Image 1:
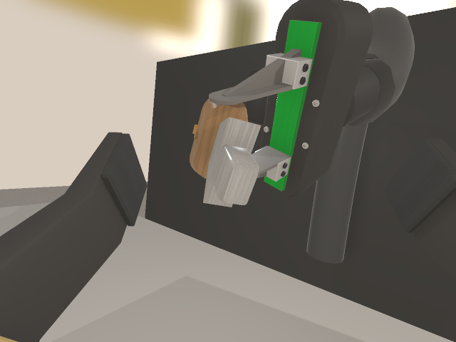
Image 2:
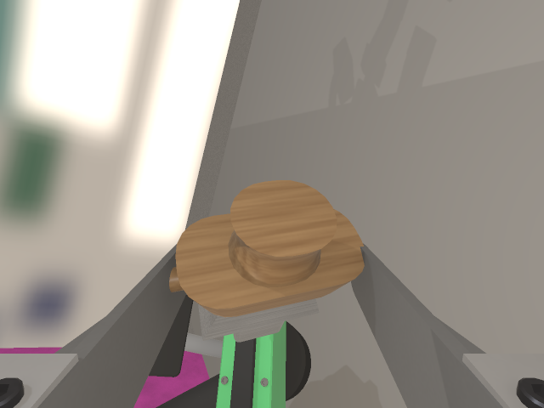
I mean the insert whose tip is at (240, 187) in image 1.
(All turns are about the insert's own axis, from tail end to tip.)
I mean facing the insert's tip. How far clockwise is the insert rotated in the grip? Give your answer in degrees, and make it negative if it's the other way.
16
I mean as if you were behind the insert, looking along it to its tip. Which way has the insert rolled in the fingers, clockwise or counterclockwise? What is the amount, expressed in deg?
16 deg counterclockwise
